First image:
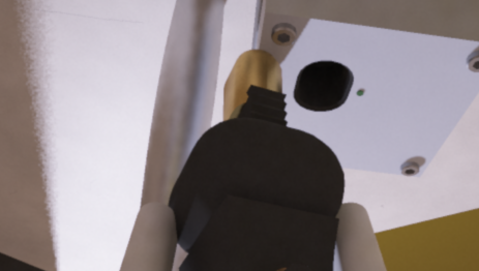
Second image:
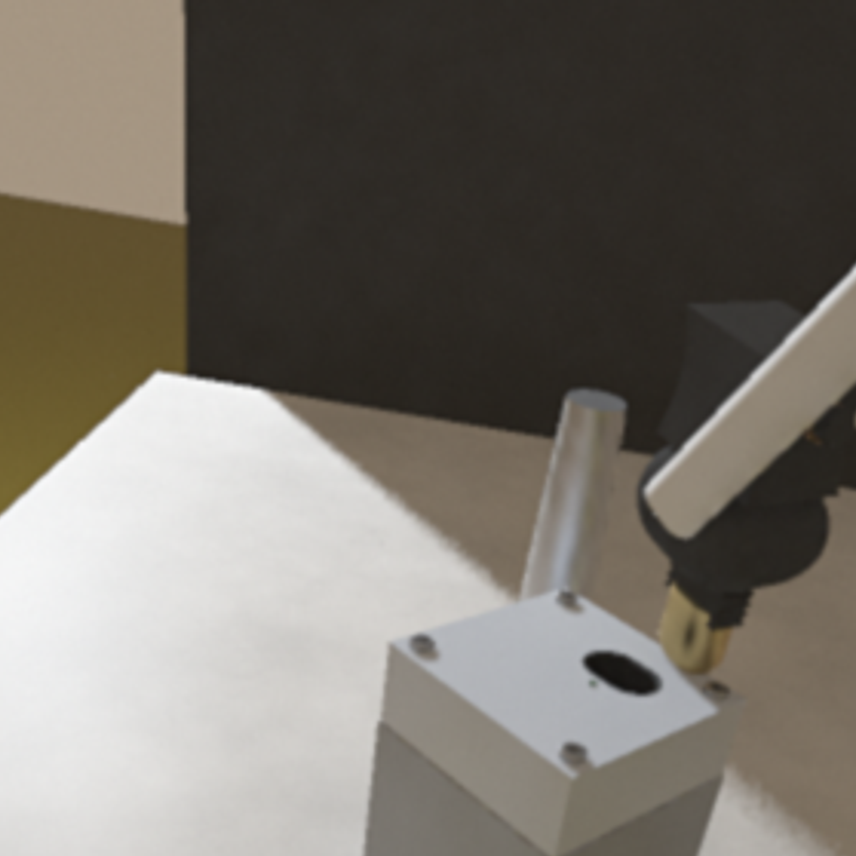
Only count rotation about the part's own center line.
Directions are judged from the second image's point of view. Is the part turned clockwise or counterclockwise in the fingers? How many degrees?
21.8° clockwise
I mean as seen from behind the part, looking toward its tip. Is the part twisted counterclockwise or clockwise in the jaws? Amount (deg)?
21.8° clockwise
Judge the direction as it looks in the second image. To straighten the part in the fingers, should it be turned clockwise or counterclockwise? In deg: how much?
21.8° counterclockwise
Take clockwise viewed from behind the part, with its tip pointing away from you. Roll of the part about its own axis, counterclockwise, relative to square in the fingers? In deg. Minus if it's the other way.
-21.8
